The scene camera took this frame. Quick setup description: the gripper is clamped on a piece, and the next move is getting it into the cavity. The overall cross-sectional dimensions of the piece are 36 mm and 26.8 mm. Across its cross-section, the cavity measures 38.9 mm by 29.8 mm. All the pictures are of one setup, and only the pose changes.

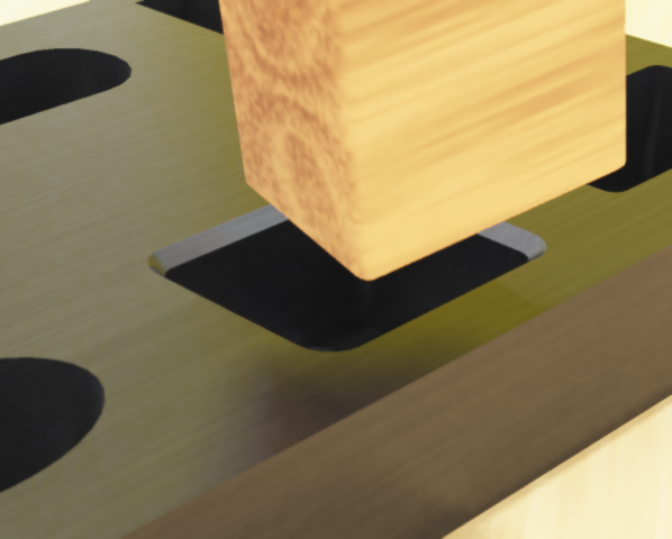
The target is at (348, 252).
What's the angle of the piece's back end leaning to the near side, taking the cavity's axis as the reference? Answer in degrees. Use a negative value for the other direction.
9
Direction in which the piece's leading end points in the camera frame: [0.14, 0.81, 0.57]

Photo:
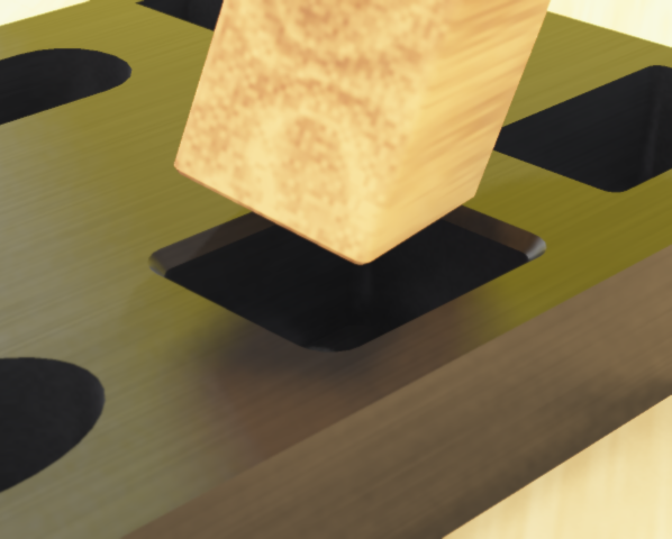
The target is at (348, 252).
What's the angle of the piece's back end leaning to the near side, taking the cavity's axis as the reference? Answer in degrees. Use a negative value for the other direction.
-2
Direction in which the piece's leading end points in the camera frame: [-0.28, 0.86, 0.43]

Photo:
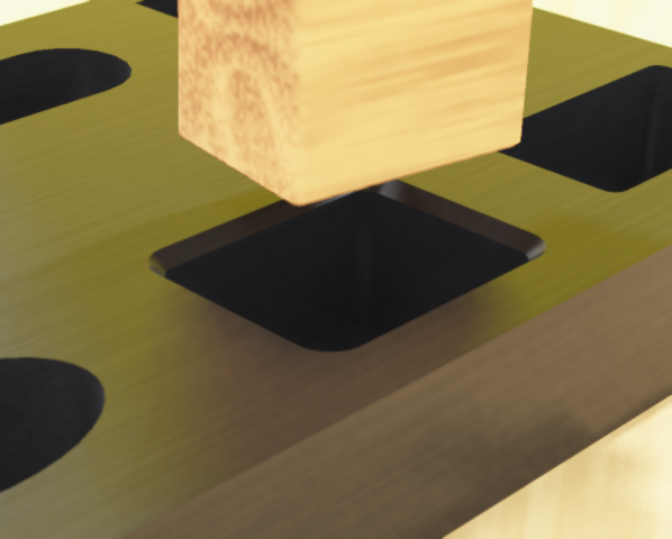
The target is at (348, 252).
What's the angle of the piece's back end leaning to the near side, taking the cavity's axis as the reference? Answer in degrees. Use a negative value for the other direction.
0
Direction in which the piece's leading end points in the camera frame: [0.00, 0.89, 0.45]

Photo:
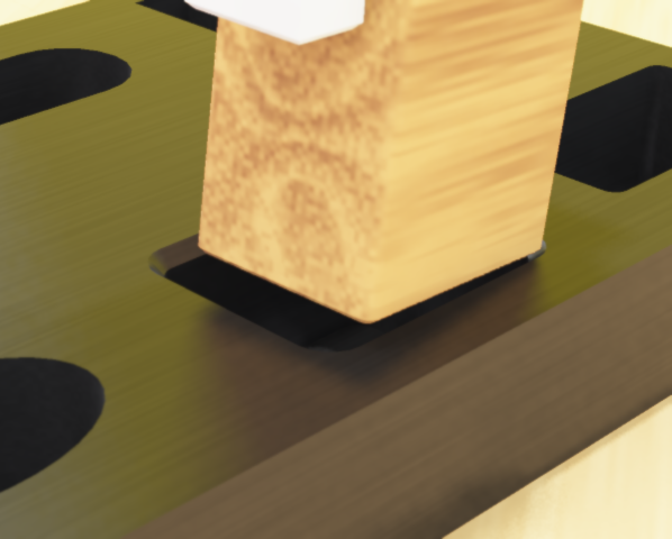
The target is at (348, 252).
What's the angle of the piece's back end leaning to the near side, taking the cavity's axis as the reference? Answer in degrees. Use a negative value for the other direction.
-4
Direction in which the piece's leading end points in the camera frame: [-0.08, 0.91, 0.40]

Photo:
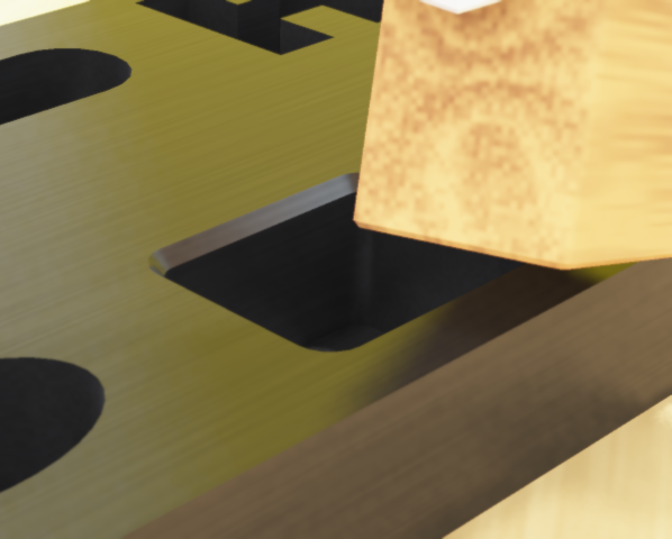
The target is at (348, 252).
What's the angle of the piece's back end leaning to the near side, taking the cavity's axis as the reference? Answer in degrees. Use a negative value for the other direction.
-19
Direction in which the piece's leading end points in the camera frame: [-0.13, 0.98, 0.15]
